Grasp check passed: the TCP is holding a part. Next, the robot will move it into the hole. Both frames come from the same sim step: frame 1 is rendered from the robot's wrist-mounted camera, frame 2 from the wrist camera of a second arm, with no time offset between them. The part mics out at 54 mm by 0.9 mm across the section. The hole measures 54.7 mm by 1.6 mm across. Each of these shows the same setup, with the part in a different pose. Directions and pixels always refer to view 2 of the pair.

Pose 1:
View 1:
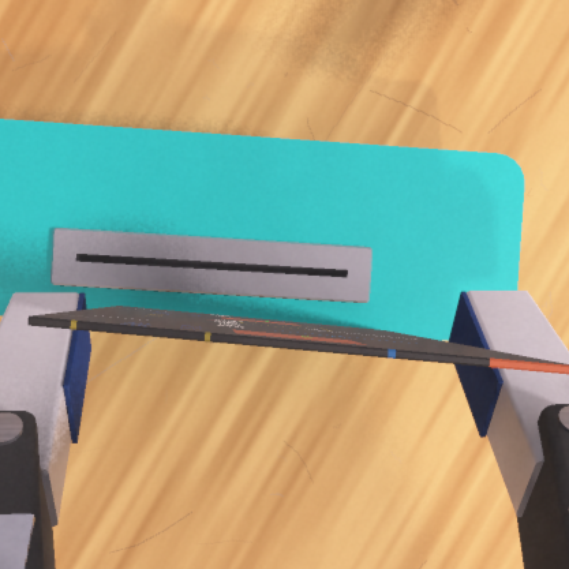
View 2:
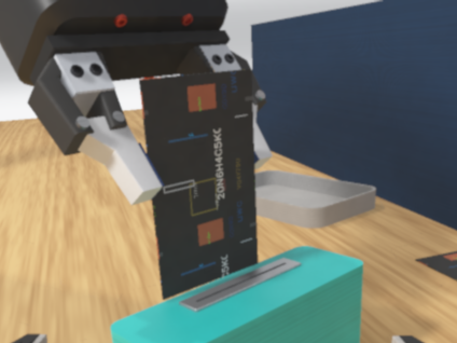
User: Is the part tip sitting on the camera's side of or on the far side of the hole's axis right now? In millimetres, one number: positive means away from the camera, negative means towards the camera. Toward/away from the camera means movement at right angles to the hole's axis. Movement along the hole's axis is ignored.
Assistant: 2.0
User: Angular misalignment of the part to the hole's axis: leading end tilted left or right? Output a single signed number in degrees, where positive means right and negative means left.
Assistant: 0
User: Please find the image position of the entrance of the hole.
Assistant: [244, 280]
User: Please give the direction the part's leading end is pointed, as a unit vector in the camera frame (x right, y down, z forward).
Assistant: [0.06, 0.93, 0.37]

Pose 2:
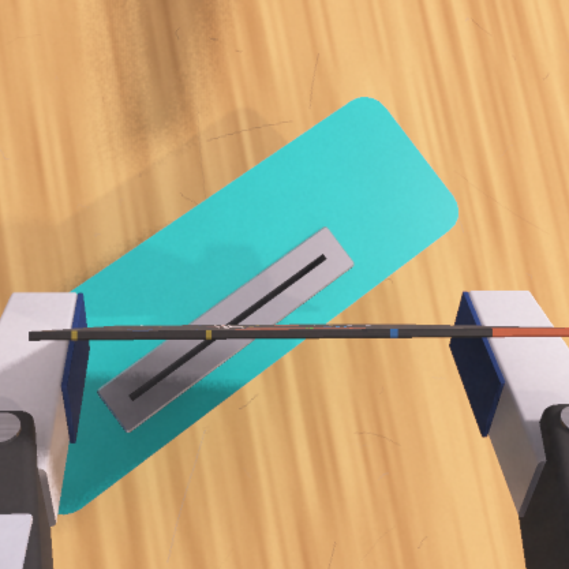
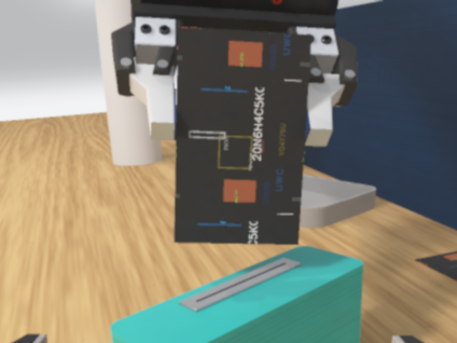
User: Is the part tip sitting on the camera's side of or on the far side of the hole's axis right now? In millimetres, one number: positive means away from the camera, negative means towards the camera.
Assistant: 2.8
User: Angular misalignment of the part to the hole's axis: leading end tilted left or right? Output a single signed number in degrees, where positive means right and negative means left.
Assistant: -5
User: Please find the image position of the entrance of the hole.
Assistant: [244, 280]
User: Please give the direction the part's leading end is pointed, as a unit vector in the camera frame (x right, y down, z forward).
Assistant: [-0.03, 0.98, 0.19]

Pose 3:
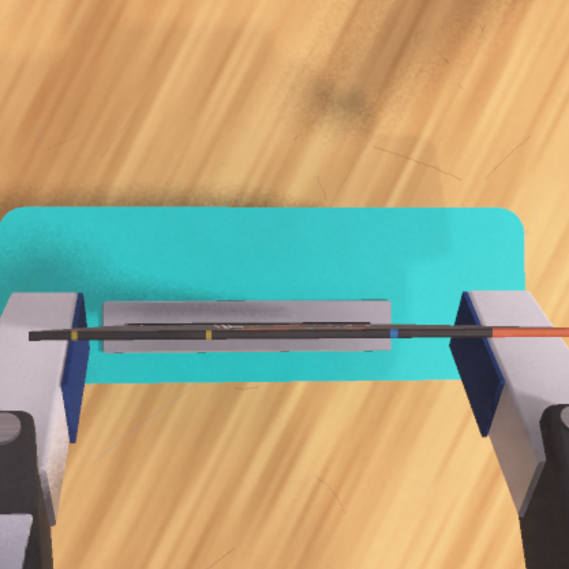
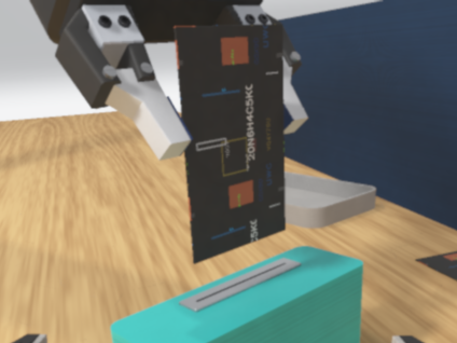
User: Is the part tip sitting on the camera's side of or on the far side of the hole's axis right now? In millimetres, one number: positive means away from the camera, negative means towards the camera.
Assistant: 0.0
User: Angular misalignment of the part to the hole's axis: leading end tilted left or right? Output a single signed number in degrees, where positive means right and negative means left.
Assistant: 0
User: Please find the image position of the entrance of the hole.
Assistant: [244, 280]
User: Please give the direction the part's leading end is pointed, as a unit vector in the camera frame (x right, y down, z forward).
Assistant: [0.06, 0.93, 0.37]

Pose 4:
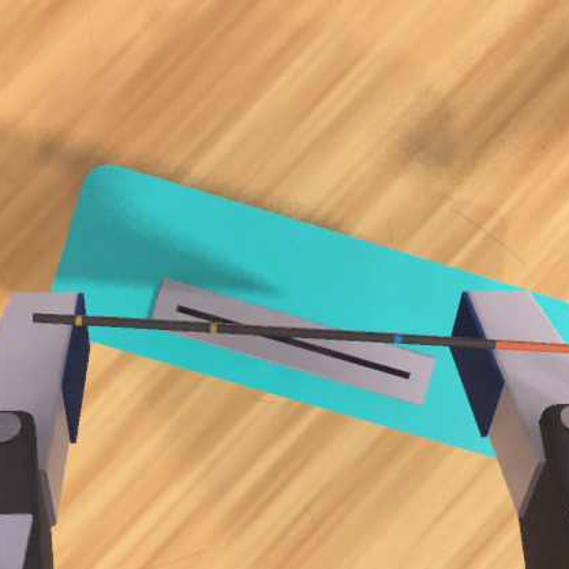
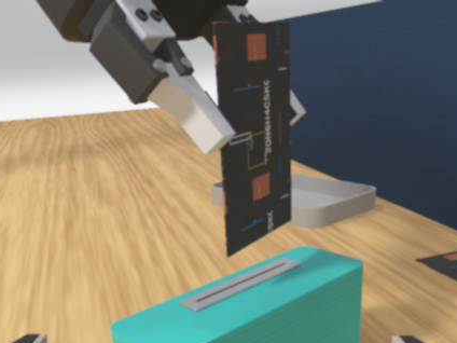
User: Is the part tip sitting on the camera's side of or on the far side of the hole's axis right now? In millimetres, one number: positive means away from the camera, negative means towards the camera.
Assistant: 7.9
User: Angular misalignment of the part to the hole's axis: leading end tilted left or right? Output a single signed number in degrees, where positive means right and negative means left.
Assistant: 0
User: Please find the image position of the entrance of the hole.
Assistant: [244, 280]
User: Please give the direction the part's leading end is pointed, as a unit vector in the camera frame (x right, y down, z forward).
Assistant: [0.06, 0.93, 0.37]

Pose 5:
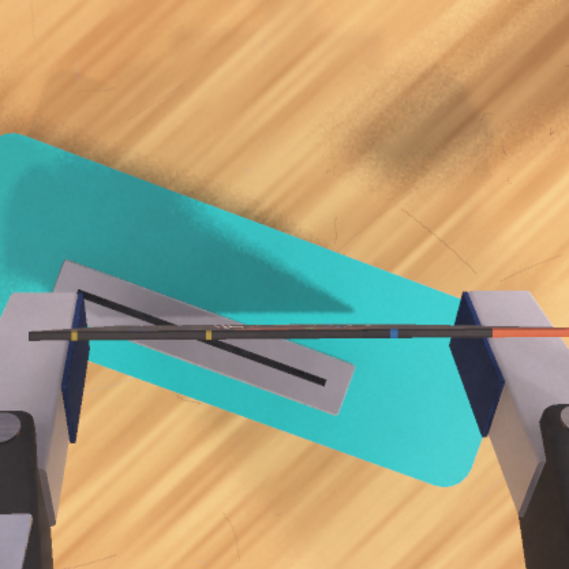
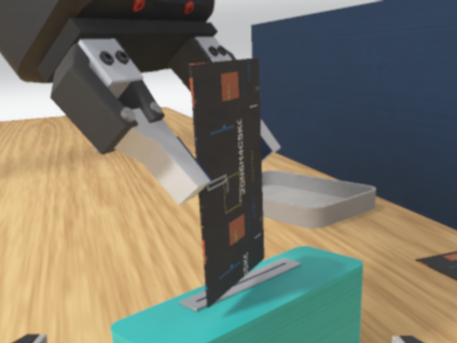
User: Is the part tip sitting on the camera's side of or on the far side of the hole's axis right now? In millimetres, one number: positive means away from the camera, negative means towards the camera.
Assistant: -10.2
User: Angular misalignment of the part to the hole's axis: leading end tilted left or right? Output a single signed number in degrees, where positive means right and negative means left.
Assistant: 0
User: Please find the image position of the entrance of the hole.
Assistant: [244, 280]
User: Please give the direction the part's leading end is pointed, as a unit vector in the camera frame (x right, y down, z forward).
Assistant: [0.06, 0.93, 0.37]

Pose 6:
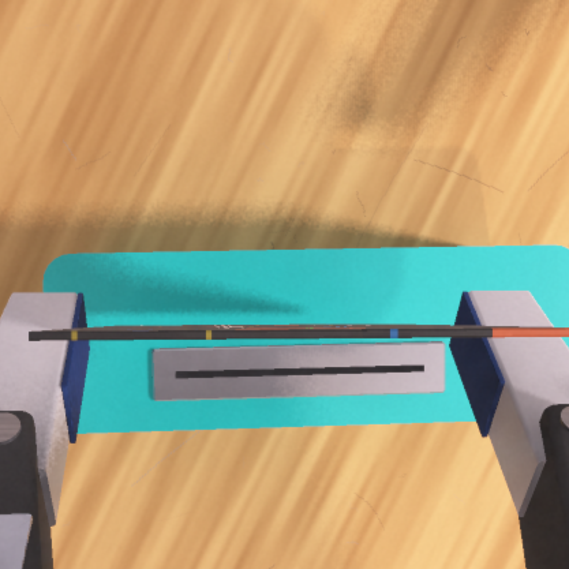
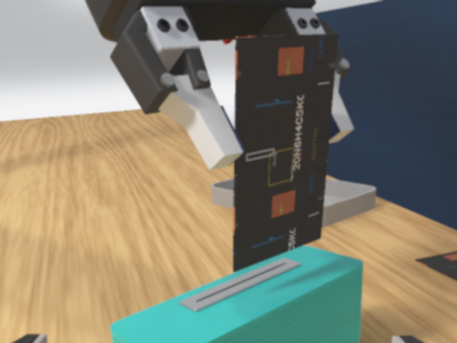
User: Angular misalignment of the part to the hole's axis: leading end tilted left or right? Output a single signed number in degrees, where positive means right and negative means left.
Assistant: -4
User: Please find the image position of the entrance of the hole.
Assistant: [244, 280]
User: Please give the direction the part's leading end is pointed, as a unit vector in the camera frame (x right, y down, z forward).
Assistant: [0.00, 0.91, 0.42]
